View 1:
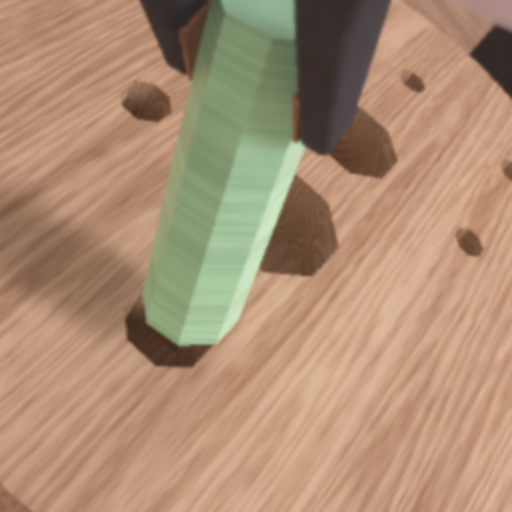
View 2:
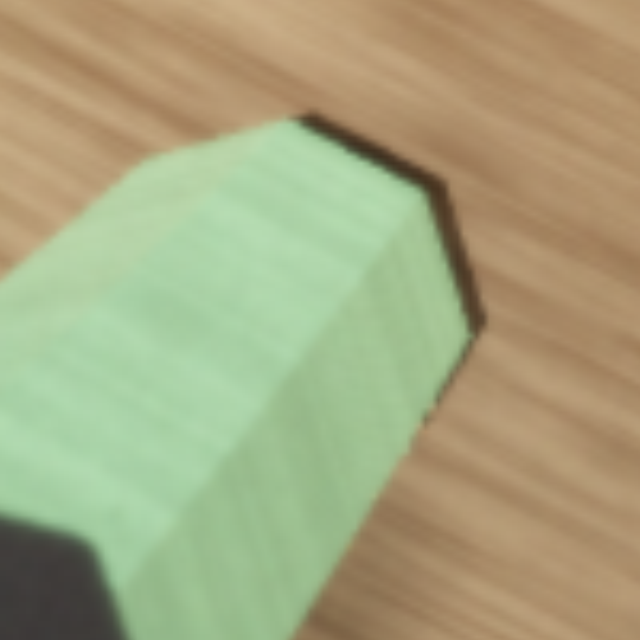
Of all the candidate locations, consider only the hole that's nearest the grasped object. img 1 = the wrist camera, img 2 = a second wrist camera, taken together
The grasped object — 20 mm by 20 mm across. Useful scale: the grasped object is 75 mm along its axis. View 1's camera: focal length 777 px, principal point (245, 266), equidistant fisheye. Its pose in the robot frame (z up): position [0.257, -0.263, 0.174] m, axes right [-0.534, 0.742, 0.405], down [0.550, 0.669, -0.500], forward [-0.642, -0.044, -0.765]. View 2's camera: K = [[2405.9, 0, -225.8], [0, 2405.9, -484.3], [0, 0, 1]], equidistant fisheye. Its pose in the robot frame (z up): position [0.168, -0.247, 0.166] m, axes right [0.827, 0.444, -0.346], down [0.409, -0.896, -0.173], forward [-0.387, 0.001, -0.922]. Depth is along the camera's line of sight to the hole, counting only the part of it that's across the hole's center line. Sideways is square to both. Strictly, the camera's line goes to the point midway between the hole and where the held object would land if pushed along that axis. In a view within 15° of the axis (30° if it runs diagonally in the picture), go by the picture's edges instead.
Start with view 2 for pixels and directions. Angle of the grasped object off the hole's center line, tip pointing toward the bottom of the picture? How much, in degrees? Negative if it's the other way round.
-11
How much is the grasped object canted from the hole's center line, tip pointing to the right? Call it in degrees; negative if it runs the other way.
7
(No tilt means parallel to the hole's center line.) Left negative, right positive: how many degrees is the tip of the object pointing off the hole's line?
7°
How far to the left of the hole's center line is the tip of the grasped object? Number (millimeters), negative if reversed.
-0.4
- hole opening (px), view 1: (169, 325)
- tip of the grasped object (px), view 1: (189, 306)
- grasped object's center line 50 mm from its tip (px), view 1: (244, 127)
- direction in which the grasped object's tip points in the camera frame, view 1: [-0.24, 0.65, 0.72]
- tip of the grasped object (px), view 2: (273, 310)
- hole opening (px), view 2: (294, 302)
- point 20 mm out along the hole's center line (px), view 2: (238, 359)
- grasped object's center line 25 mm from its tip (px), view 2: (121, 490)
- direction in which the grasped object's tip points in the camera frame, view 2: [0.45, -0.03, 0.89]
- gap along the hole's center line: 10.6 mm
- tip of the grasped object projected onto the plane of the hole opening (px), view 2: (300, 283)
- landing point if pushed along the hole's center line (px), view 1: (173, 327)
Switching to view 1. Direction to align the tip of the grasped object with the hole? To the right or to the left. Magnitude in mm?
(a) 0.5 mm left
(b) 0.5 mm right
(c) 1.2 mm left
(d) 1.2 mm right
c
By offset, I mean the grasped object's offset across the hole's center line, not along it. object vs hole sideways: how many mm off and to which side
1.2 mm, right
